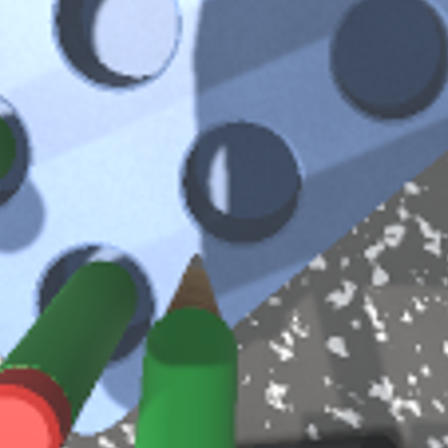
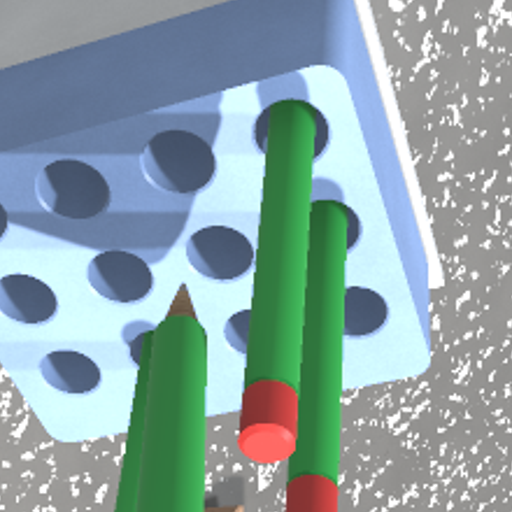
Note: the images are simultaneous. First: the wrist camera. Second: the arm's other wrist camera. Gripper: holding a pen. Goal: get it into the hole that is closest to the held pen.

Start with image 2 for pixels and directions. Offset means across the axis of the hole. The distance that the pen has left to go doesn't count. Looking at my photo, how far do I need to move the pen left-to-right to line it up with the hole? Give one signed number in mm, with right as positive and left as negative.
-4.5 mm

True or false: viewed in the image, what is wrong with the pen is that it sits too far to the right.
True

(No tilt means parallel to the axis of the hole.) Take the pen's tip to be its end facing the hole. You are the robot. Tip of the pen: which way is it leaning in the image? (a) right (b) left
b

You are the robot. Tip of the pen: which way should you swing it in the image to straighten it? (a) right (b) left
a

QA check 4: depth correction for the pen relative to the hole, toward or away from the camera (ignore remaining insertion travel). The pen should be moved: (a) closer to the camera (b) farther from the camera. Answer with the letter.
b

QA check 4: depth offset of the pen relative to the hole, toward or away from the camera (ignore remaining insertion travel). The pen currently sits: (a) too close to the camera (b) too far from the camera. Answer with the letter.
a

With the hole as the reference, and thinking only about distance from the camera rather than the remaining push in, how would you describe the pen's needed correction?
Further from the camera

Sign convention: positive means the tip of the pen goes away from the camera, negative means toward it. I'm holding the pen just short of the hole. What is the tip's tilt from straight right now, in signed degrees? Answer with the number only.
17
